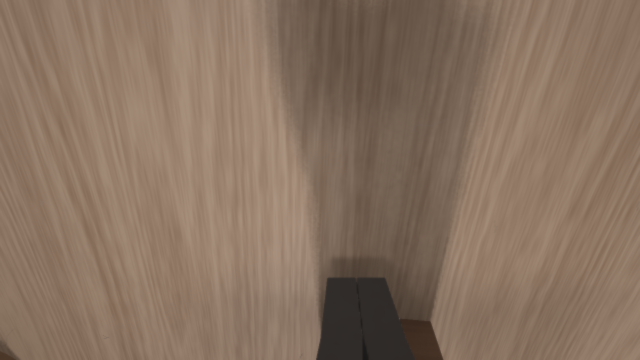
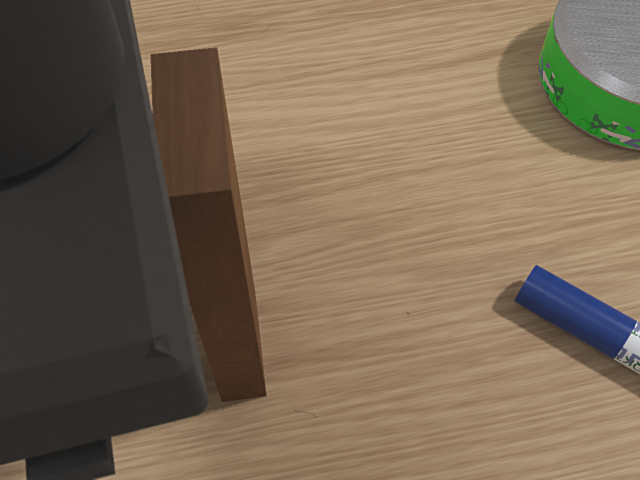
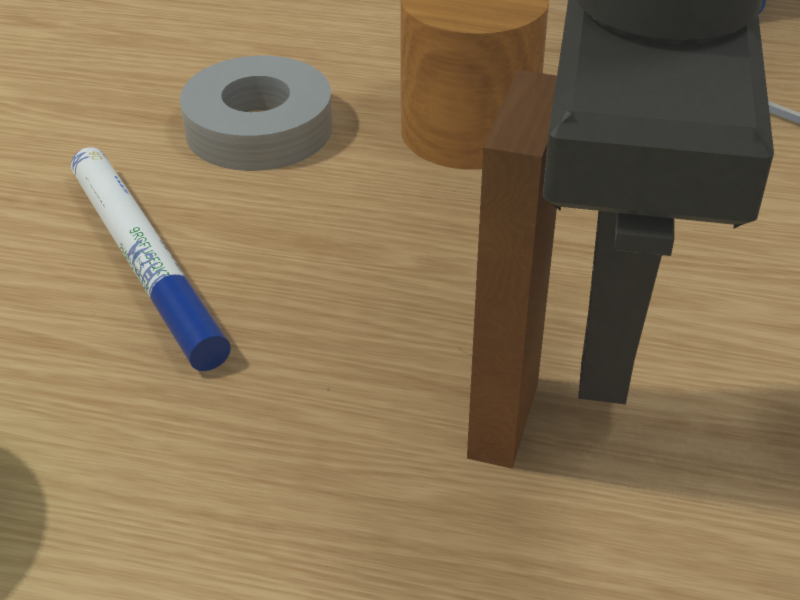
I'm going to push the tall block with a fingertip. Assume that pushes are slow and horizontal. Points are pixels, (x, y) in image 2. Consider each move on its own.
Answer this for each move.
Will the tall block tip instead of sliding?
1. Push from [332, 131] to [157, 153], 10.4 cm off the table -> Yes
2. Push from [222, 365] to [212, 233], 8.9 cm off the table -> Yes
